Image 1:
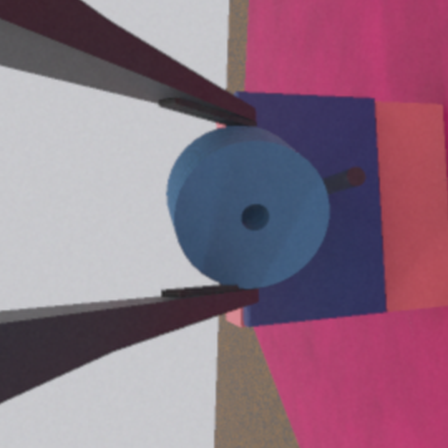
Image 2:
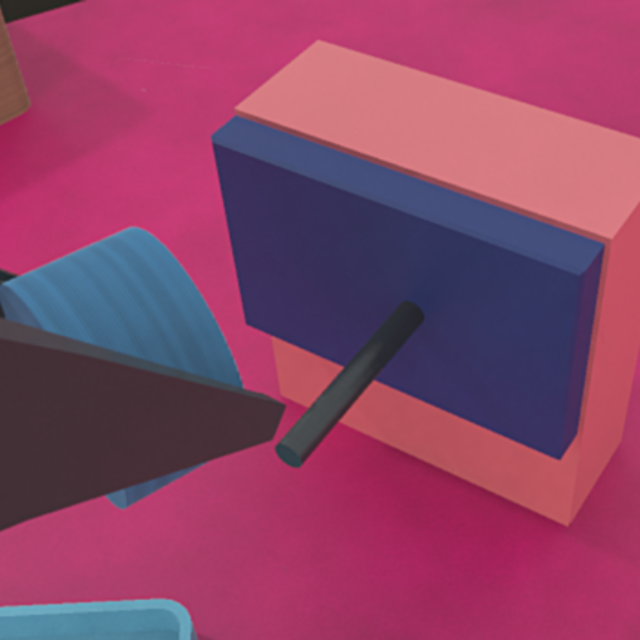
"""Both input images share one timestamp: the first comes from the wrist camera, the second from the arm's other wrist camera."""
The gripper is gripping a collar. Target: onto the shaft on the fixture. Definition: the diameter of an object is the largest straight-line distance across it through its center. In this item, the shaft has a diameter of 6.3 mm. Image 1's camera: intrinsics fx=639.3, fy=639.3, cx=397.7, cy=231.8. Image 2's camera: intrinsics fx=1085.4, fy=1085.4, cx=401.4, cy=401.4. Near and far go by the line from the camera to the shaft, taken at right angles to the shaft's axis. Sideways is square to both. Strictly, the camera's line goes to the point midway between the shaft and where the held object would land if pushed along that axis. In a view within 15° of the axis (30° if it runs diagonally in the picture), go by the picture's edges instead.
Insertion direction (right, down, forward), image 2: [0.52, -0.65, 0.56]
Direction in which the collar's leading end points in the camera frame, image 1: [-0.40, -0.32, 0.86]

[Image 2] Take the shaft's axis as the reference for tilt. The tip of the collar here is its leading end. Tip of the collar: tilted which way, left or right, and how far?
18° to the right
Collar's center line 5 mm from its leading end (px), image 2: (158, 351)
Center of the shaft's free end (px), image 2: (288, 456)
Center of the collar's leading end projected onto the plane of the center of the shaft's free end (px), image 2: (233, 291)

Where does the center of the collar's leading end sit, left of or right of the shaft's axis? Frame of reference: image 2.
Left

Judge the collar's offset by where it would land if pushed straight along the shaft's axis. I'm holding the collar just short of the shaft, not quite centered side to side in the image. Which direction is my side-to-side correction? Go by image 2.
Rightward.
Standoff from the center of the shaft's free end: 12.5 mm
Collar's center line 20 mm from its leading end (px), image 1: (254, 215)
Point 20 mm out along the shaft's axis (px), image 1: (381, 168)
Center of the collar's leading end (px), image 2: (185, 337)
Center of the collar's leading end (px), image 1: (239, 193)
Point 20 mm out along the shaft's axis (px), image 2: (223, 530)

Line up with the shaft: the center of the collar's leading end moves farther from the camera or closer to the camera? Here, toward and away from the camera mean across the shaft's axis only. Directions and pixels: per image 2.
Farther

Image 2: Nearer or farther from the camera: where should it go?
farther
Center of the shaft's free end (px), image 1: (356, 176)
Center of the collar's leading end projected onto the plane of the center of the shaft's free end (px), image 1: (231, 197)

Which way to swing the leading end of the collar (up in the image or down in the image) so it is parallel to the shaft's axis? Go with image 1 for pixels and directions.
Down
